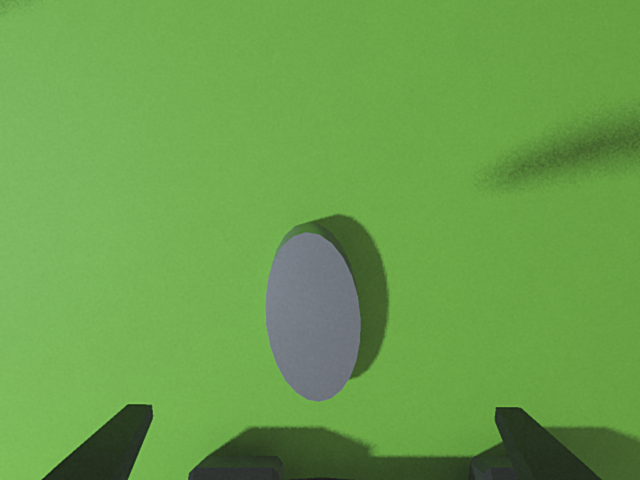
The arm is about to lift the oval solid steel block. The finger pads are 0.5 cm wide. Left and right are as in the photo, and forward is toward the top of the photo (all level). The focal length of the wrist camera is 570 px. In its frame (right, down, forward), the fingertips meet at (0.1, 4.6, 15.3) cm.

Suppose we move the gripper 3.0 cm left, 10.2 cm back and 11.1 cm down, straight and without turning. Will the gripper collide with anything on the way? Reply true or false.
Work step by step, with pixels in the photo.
Path of the gripper's tip: (323, 411) to (266, 445)
Height above the table: 12.2 cm to 1.1 cm
Nothing is in the way.
Answer: false
